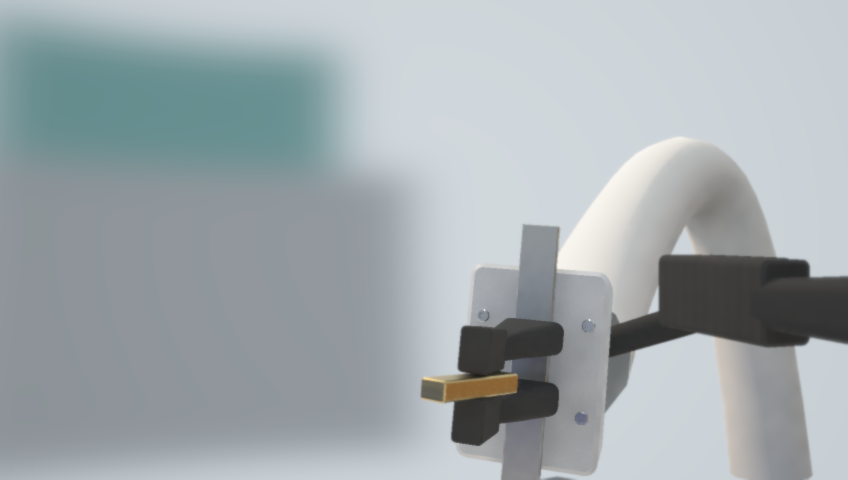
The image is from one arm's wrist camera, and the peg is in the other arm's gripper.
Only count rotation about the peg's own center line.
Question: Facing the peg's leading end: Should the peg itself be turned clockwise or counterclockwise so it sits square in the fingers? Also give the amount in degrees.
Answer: 0°
